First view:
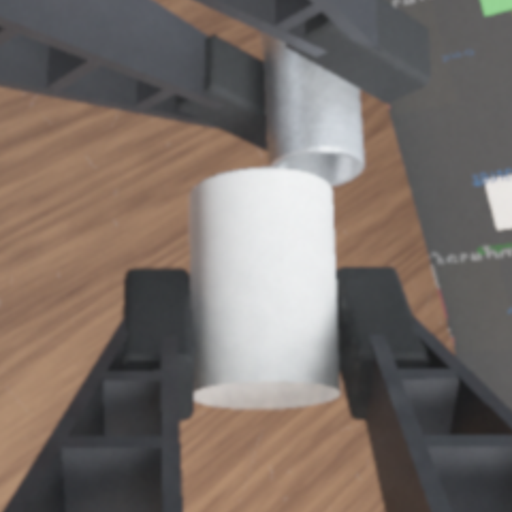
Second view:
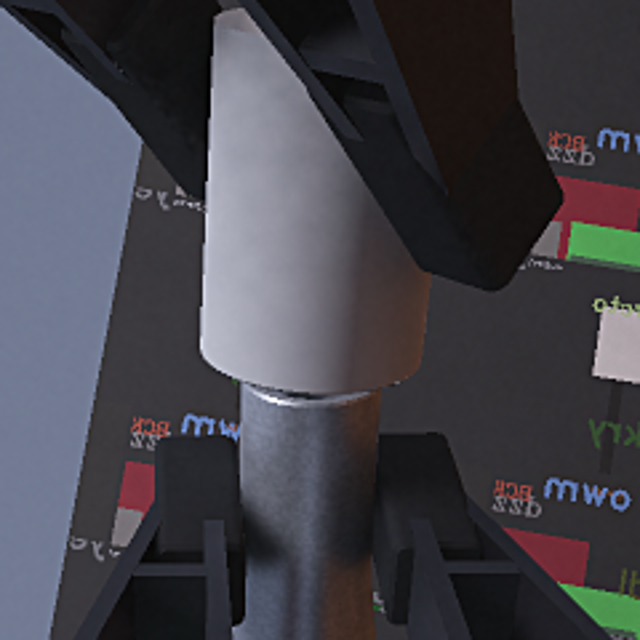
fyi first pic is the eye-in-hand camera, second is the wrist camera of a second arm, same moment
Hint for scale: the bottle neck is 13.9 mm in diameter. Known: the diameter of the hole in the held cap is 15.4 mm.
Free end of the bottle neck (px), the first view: [316, 170]
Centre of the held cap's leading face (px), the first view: [259, 193]
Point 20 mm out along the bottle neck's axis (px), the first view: [323, 299]
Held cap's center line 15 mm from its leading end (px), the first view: [262, 300]
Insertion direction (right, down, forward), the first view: [-0.01, -0.96, 0.28]
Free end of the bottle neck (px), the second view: [311, 375]
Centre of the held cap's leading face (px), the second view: [309, 353]
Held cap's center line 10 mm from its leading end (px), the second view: [318, 243]
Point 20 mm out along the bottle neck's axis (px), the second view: [319, 177]
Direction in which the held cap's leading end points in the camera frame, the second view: [-0.02, 0.89, 0.46]
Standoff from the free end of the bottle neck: 8.3 mm
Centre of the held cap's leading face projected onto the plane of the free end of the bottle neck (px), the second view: [306, 438]
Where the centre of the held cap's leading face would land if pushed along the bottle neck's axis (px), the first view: [257, 138]
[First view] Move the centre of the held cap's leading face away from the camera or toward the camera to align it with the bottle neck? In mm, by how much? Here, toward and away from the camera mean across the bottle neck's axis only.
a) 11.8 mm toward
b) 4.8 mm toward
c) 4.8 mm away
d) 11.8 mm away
d
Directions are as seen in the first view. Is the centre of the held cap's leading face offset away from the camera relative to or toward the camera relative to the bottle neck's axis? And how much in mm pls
Toward, 11.8 mm
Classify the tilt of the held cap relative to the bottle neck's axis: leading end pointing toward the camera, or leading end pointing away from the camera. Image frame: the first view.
Toward
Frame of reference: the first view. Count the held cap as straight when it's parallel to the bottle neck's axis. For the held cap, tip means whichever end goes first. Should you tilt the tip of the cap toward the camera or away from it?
away
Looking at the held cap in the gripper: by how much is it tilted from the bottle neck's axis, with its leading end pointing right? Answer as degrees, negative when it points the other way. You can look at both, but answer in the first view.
1
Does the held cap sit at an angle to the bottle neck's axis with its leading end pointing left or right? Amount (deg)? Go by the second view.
Left, 2°
